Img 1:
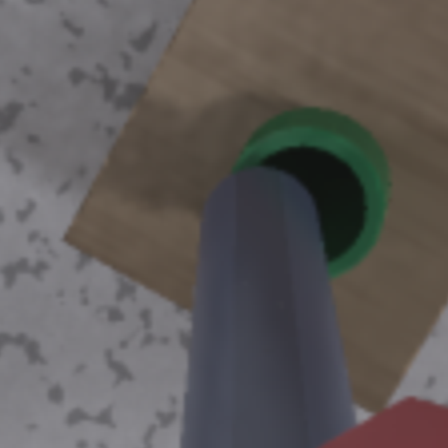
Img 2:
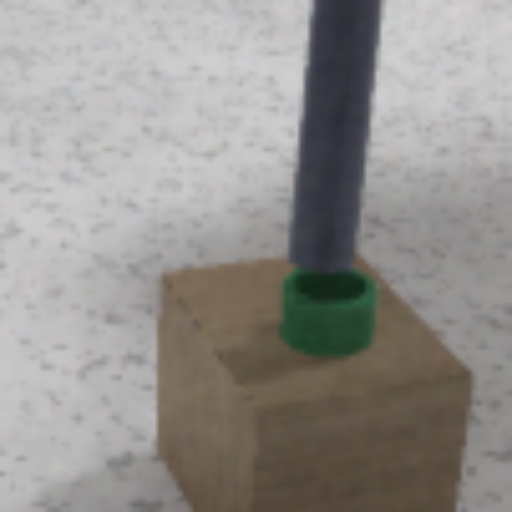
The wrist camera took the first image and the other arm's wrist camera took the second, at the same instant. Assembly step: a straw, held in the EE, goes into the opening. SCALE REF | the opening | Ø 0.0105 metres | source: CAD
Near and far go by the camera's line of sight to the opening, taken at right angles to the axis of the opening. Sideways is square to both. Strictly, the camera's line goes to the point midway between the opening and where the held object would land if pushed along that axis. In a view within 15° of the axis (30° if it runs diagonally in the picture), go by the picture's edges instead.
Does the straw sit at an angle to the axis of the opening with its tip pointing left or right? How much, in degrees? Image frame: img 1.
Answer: left, 6°
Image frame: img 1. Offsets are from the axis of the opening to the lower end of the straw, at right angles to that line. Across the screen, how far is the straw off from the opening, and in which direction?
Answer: 2.7 mm to the left
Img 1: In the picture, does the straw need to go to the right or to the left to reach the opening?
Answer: It needs to go to the right.
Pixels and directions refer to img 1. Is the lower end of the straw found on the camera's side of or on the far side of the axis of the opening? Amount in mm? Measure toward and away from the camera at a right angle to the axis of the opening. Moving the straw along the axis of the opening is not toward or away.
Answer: far side, 1.4 mm
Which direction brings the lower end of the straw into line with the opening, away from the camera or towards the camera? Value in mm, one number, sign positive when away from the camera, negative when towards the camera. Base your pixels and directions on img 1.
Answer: -1.4
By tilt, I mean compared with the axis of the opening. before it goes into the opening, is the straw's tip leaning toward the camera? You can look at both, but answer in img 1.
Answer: no
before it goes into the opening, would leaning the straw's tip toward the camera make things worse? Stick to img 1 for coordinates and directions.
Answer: no
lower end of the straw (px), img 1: (259, 224)
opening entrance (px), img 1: (303, 206)
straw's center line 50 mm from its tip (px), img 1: (269, 420)
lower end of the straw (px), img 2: (320, 260)
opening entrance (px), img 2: (330, 284)
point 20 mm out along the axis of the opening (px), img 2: (340, 153)
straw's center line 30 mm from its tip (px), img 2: (343, 46)
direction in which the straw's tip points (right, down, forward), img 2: [-0.08, 0.95, 0.30]
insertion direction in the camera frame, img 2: [-0.04, 0.90, 0.43]
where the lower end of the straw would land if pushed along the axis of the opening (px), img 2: (318, 292)
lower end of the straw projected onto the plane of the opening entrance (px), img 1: (267, 208)
